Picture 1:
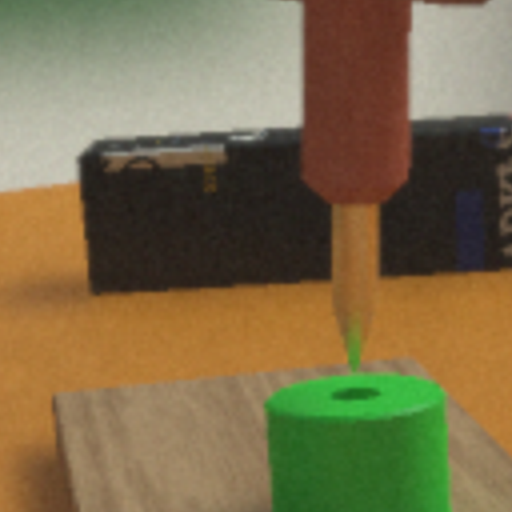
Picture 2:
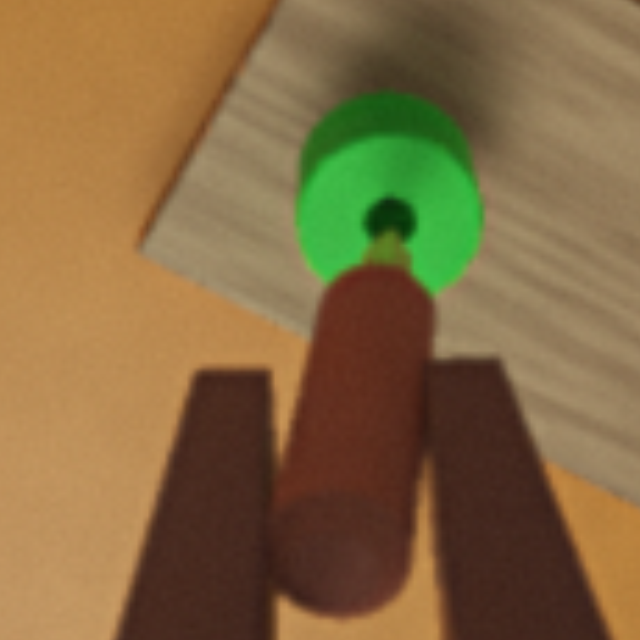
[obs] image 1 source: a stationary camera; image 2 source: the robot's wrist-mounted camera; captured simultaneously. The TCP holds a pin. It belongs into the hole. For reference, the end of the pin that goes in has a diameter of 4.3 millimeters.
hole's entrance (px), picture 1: (354, 394)
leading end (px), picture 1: (354, 370)
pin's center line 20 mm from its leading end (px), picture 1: (355, 158)
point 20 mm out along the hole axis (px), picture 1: (341, 181)
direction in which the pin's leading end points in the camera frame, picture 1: [0.00, 0.92, 0.39]
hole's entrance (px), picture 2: (390, 222)
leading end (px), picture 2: (391, 233)
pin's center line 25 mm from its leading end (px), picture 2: (371, 350)
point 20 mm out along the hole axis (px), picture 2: (400, 311)
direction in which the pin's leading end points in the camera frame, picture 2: [0.09, -0.42, 0.90]
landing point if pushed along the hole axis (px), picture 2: (390, 224)
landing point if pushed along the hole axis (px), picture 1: (355, 394)
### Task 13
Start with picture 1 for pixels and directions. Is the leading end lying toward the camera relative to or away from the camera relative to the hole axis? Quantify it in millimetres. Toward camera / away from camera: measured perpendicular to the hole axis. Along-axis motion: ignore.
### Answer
away, 0.1 mm
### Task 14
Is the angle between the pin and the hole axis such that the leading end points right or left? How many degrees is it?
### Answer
left, 4°
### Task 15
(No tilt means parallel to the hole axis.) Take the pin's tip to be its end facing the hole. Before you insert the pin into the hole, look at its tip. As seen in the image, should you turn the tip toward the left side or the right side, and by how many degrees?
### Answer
The right side, 4 degrees
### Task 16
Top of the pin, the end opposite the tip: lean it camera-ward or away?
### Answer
Away
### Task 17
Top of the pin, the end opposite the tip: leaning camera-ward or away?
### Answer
Camera-ward
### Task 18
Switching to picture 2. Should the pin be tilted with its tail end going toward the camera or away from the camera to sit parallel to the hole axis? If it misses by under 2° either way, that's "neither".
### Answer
neither
